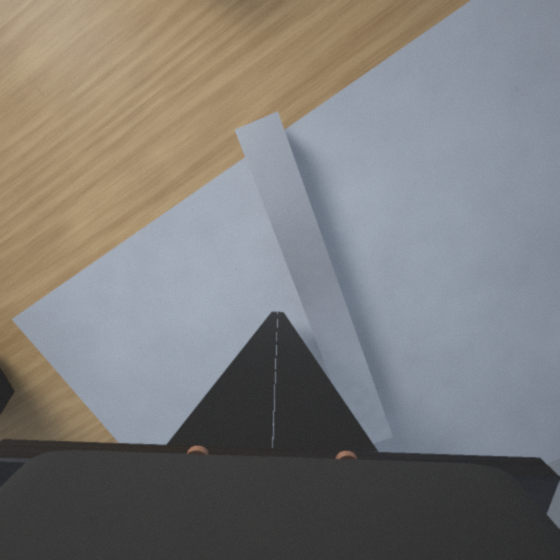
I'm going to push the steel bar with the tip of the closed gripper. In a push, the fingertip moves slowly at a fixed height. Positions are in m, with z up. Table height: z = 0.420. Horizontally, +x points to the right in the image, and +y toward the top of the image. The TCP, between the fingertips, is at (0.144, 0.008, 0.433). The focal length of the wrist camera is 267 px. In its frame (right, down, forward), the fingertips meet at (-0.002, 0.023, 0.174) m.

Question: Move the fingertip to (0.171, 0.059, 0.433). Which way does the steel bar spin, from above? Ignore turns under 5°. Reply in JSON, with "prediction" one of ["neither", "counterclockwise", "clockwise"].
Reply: {"prediction": "clockwise"}
